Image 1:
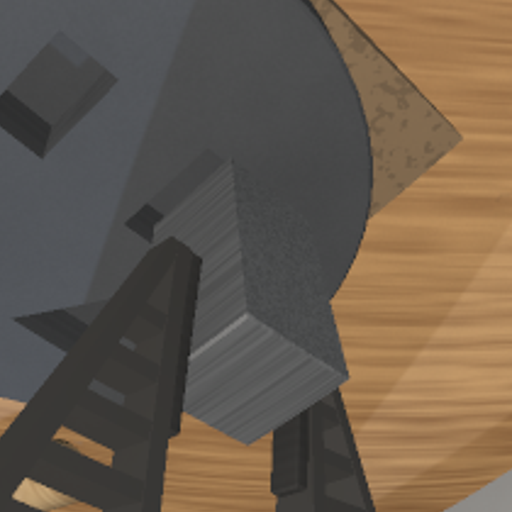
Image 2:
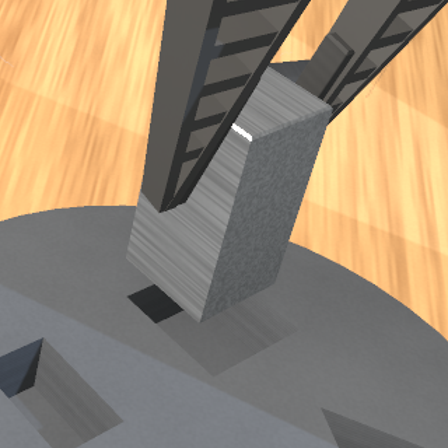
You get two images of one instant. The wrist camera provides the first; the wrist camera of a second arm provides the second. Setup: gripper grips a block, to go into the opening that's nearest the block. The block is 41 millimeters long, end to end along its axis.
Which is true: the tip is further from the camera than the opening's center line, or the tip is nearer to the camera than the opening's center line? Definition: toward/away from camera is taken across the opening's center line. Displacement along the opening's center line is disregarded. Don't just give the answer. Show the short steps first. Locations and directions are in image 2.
Image 2: tip at [199, 272], opening at [212, 313]
Image 1: tip at [231, 222], opening at [209, 221]
Let g be the gap along the axis, d the offset away from image 2's camera, and s the offset to the right in image 2
s ≈ -4.7 mm
In image 2 it looks 6.6 mm out along the axis: 0.77 g + 0.64 d + 0.01 s = 6.6
In image 1 it looks 4.0 mm across the axis (right is positive): 0.97 d - 0.24 s = 4.0
Solving: g = 6.2 mm, d = 3.0 mm
Final answer: Further
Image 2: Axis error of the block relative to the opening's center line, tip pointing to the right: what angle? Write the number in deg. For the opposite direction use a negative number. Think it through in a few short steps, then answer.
Tip at [199, 272]
30 mm back along its center line: [234, 145]
If it were straight, that would be at [238, 143]
The difference has a component of 3.6 px to the left
At about 5.76 px/mm, that's 3.6 / 5.76 = 0.6 mm
Its back end leans asin(0.6 / 30) = 1° that way, so its tip points to the right
Final answer: 1
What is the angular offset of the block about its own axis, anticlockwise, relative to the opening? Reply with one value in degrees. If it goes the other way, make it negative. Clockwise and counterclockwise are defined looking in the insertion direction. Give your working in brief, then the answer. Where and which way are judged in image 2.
Across its tip, its midline runs from [165, 243] to [235, 303]
Matched to the opening, that would run from [165, 243] to [235, 303]
So it's rolled about 0°
Final answer: 0
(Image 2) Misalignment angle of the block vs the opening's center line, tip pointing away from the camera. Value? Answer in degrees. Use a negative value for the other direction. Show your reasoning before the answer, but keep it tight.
If it were straight, the block would be seen about 52° from end-on
It's seen about 50° from end-on
Its back end leans 52 - 50 = 2° nearer to the camera, so its tip points further from the camera
Final answer: 2
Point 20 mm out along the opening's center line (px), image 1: [216, 289]
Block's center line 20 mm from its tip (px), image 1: [238, 292]
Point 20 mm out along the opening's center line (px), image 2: [238, 232]
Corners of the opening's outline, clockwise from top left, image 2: [126, 296], [212, 258], [299, 330], [213, 377]
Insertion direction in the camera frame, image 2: [-0.16, 0.82, 0.55]
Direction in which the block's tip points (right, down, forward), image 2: [-0.13, 0.81, 0.58]
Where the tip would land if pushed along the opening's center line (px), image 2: [192, 296]
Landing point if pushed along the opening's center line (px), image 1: [229, 204]
